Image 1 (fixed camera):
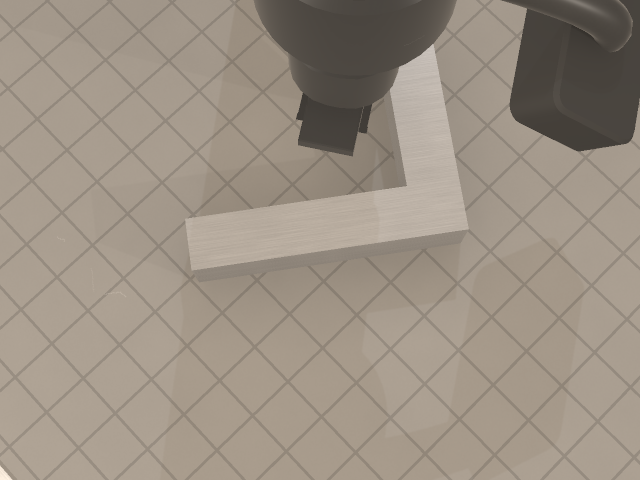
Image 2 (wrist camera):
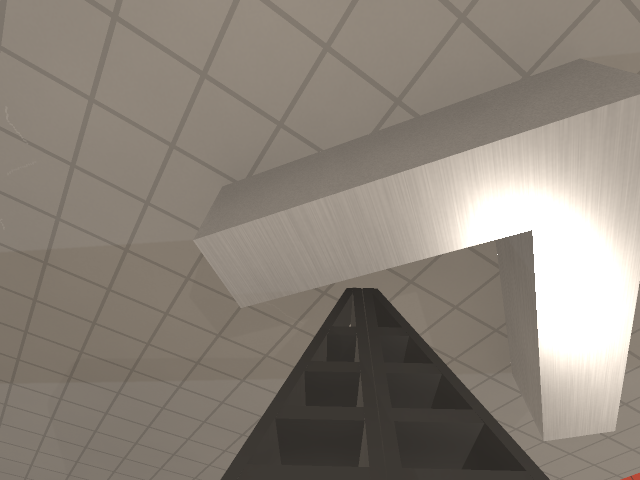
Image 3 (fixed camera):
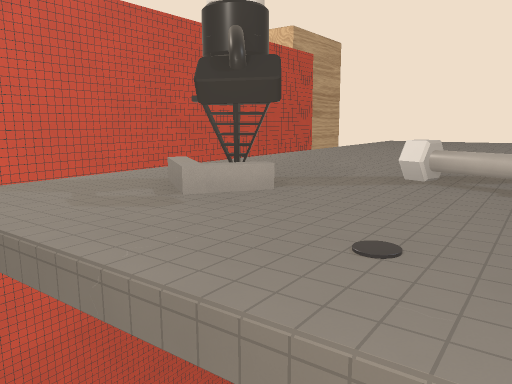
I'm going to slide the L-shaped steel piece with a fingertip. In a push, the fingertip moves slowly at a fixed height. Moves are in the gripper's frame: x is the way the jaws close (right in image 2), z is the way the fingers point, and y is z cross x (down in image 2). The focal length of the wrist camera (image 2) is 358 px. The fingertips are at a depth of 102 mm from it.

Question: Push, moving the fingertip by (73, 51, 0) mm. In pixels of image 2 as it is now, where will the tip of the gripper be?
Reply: (553, 406)

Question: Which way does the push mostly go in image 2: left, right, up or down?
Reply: right

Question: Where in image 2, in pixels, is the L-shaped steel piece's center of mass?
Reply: (489, 262)

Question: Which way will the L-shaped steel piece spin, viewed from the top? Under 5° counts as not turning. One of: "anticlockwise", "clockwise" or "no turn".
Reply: anticlockwise
